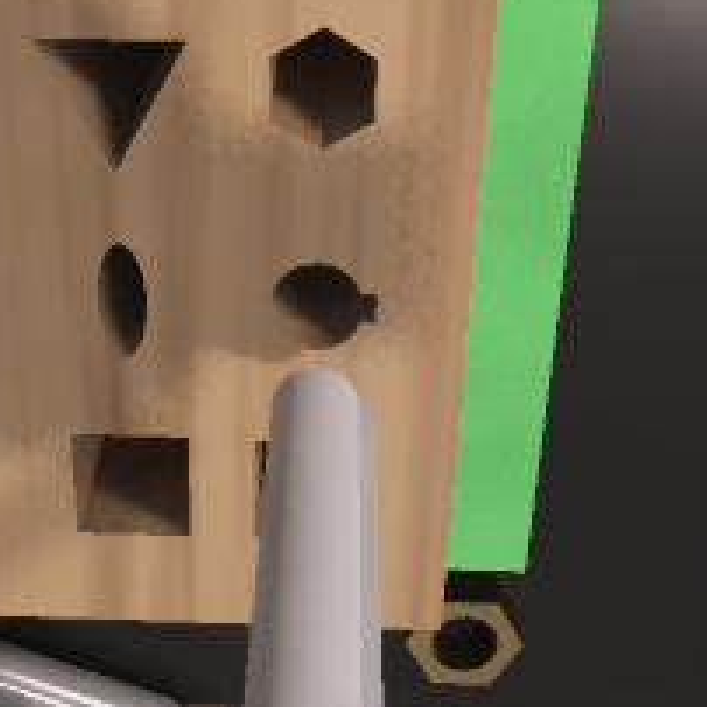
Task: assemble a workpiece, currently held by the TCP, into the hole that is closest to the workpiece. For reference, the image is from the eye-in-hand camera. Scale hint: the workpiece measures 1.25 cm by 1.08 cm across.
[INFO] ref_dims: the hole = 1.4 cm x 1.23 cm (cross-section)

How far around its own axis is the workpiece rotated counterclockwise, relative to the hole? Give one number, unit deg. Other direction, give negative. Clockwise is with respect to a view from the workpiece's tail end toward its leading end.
0
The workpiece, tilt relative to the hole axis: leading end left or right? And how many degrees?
0 degrees
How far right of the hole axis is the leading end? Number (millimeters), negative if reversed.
0.4
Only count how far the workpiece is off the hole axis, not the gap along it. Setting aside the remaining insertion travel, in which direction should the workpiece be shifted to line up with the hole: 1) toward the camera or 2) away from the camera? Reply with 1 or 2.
1
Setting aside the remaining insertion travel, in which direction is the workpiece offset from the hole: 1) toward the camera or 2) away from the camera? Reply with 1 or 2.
2
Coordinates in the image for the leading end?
(315, 407)
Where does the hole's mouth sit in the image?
(316, 307)
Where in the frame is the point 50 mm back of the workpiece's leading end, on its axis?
(305, 665)
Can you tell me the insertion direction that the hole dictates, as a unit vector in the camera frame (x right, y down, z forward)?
[0.04, -0.57, 0.82]
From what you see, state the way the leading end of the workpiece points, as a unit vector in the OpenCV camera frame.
[0.04, -0.57, 0.82]
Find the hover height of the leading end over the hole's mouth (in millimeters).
19.8 mm
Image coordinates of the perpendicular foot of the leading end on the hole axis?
(313, 378)
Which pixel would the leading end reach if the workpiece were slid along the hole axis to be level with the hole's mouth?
(318, 335)
